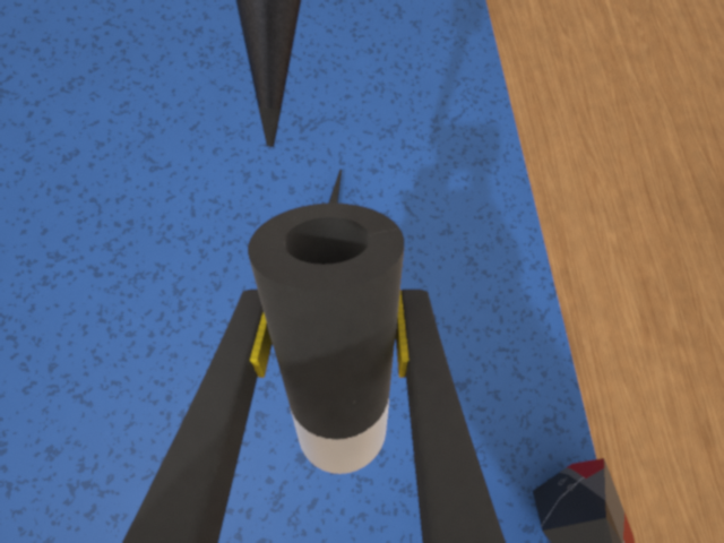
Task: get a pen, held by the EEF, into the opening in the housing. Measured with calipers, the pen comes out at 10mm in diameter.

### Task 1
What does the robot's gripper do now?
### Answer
Tilt the pen's tail end 8.8° left and 6.5° closer to the camera, pivoting on its leading end. Move the pen 6.7 mm right and 1.7 mm closer to the camera. Then guide it straight in.
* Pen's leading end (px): (270, 146)
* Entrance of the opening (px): (327, 238)
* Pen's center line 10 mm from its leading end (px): (269, 60)
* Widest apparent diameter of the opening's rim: 86 px
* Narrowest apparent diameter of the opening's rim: 47 px
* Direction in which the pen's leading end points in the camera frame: [-0.13, 0.85, 0.51]
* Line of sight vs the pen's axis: 79.0°
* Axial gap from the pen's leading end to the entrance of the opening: 15.0 mm
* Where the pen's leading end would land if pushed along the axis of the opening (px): (286, 237)
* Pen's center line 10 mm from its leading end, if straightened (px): (255, 60)
